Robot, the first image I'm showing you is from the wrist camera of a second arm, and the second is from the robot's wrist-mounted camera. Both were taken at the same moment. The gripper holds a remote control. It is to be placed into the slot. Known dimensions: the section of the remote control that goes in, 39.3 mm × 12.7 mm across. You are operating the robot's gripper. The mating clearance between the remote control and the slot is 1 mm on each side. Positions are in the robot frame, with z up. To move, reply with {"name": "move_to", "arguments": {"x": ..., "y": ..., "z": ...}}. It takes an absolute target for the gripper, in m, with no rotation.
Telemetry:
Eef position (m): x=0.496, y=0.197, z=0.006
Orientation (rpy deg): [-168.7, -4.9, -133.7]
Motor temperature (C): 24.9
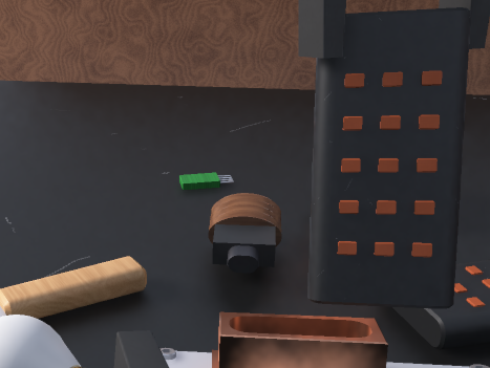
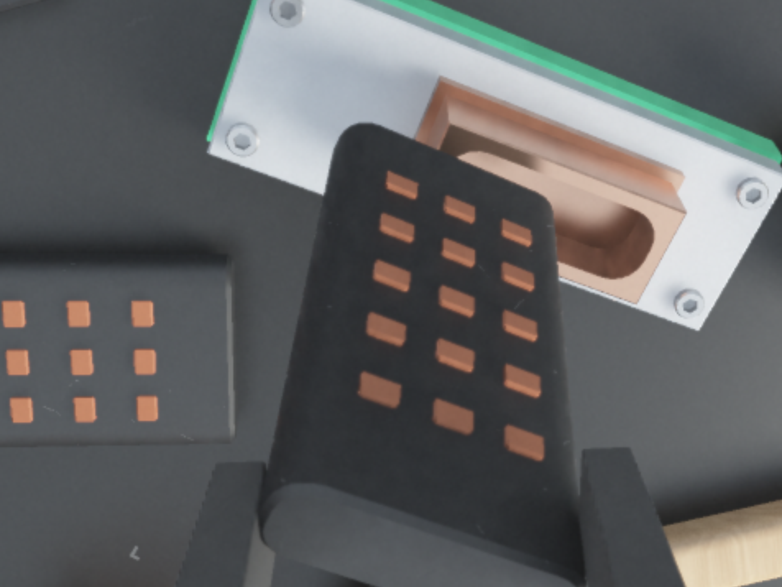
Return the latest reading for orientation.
[-168.7, -4.9, -133.7]

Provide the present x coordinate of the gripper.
0.496 m
